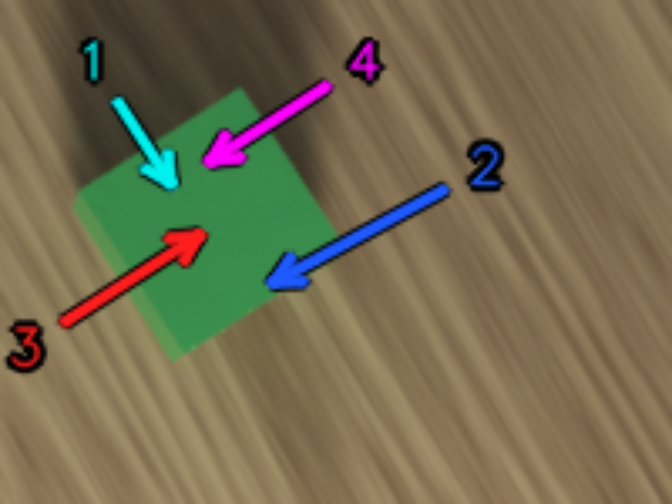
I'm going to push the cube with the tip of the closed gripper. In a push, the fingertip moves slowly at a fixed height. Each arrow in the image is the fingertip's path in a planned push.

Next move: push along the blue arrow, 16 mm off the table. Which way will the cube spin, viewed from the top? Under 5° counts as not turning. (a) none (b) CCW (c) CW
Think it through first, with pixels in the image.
The push goes from (443, 189) to (273, 282).
In the image, it goes mostly left.
The center of mass is at (205, 228). Projected to the push's height, it's at (202, 232).
The push's line passes below the center of mass.
Pushing left, below the center of mass, turns it clockwise.
Answer: c
